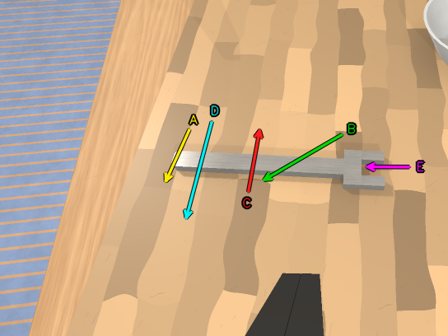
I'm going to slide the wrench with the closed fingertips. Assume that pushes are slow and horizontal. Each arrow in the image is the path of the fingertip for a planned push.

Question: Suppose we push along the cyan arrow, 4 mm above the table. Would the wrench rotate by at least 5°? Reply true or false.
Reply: true
